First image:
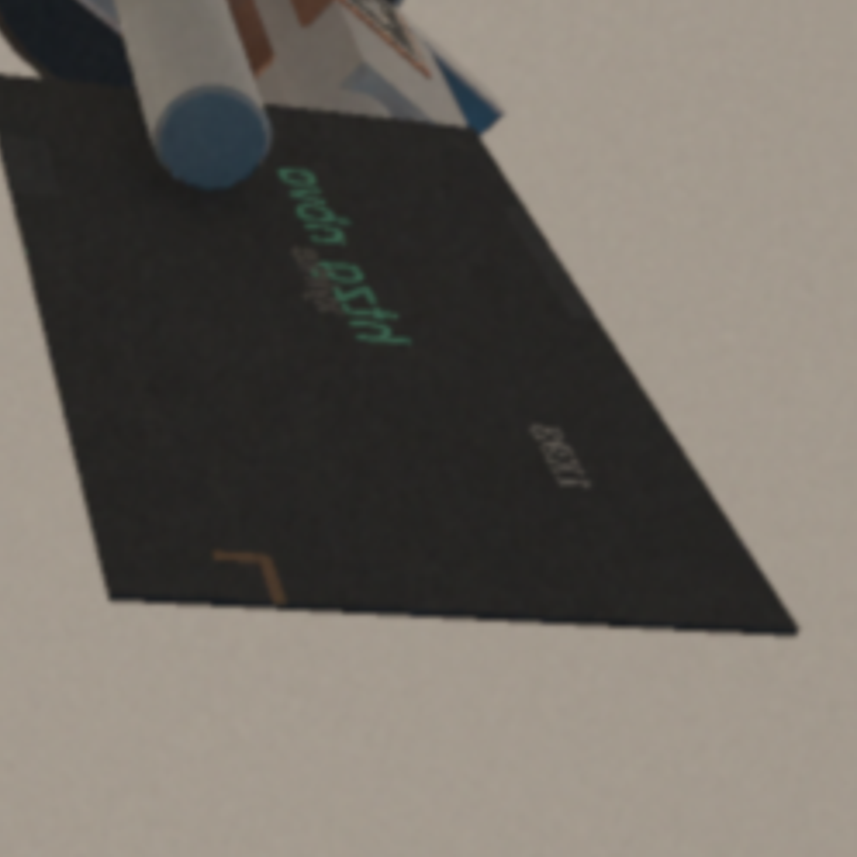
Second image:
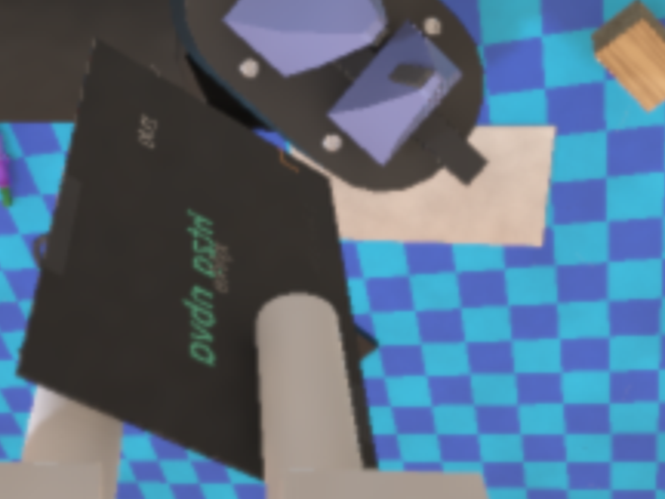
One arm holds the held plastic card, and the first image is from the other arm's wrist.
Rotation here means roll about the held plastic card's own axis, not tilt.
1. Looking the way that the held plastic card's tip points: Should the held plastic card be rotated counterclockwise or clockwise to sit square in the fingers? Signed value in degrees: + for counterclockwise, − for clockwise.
+32
